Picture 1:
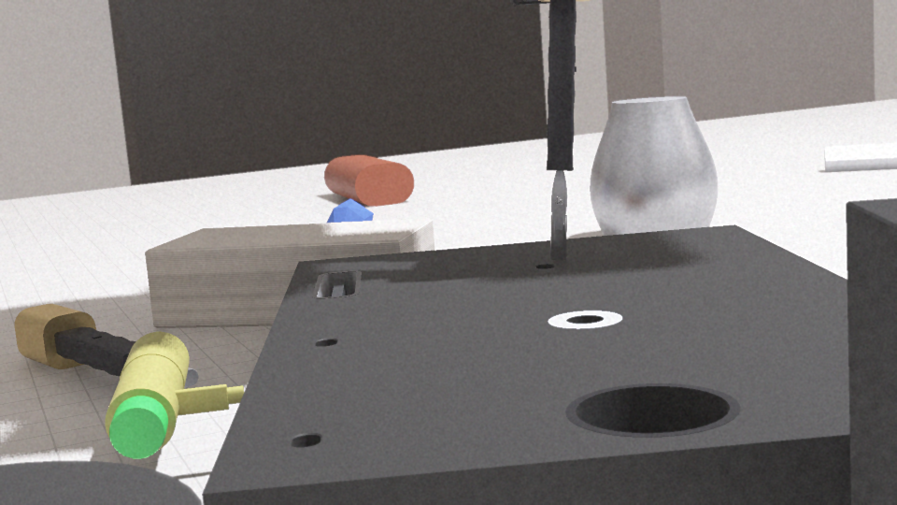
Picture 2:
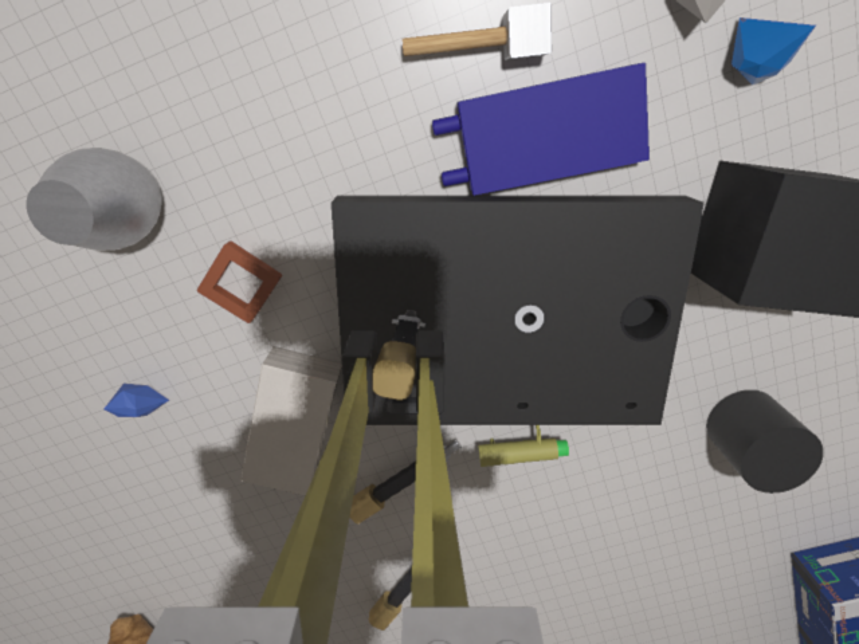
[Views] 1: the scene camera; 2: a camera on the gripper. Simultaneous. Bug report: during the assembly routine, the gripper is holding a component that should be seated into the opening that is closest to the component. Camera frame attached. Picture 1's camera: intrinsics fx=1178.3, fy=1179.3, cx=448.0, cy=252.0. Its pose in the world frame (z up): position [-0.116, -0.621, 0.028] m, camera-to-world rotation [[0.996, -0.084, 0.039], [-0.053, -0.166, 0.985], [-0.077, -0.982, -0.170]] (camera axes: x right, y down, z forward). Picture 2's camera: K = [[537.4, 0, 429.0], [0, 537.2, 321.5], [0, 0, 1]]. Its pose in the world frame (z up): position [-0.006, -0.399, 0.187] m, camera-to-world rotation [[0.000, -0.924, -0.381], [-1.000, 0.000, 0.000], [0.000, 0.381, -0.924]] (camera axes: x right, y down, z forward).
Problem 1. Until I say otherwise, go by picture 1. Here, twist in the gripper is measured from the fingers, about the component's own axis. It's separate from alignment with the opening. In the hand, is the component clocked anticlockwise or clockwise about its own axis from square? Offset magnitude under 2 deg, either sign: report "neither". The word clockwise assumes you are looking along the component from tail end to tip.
Clockwise
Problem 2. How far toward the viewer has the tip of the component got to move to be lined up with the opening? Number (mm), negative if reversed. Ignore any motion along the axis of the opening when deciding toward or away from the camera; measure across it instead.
1
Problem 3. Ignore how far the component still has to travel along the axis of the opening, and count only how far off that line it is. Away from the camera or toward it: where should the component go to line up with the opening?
Toward it
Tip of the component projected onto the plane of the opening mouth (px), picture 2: [411, 312]
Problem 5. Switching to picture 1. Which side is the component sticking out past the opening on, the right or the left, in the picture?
right
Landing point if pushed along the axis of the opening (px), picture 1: [558, 264]
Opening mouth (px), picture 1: [545, 266]
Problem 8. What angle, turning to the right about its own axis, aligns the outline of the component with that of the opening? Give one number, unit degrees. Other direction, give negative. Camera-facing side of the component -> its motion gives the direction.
9
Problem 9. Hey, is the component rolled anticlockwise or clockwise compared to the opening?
Clockwise
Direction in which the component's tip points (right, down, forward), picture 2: [0.05, -0.30, 0.95]
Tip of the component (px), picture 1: [558, 258]
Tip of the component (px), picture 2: [411, 313]
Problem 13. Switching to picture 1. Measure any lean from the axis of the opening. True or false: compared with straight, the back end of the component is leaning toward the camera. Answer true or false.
false
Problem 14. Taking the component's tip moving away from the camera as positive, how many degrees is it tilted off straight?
-3°
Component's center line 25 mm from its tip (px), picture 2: [405, 333]
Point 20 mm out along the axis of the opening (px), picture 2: [411, 339]
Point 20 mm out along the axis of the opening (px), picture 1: [538, 165]
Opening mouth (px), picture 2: [413, 318]
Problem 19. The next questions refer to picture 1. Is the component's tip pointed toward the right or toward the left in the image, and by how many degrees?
Toward the left, 5°
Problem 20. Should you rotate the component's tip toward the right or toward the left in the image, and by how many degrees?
Toward the right, 5°
